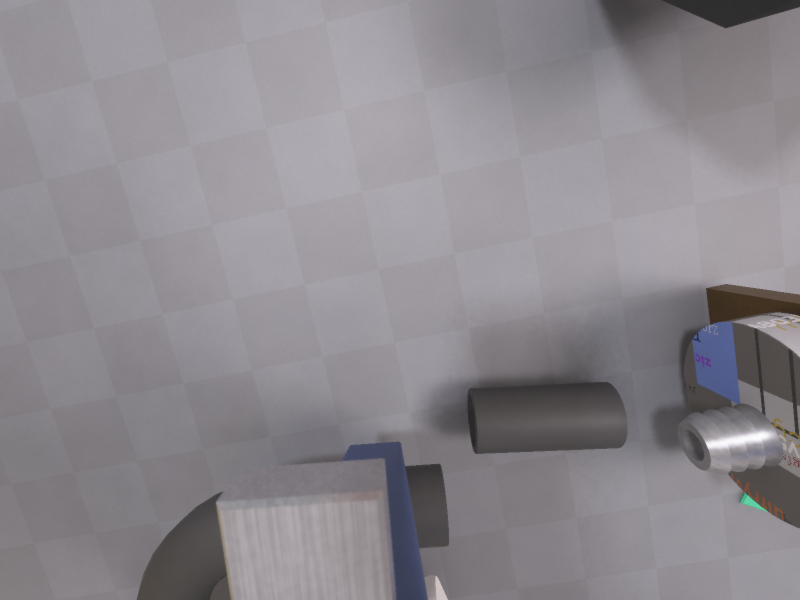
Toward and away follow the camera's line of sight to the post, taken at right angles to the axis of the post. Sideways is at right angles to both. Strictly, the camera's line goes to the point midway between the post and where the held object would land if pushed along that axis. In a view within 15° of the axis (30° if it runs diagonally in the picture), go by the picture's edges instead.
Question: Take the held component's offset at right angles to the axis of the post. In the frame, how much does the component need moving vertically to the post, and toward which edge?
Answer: 2.8 mm, toward the top edge

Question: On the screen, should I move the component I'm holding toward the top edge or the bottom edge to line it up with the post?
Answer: top

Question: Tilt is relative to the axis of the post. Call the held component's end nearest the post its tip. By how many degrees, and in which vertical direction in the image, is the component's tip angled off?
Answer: 6° down

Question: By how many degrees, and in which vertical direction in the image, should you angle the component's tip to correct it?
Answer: 6° up

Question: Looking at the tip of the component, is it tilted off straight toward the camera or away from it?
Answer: Away

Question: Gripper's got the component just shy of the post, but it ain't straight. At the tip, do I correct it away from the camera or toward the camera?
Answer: Toward

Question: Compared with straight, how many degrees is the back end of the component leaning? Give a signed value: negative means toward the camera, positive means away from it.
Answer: -7°
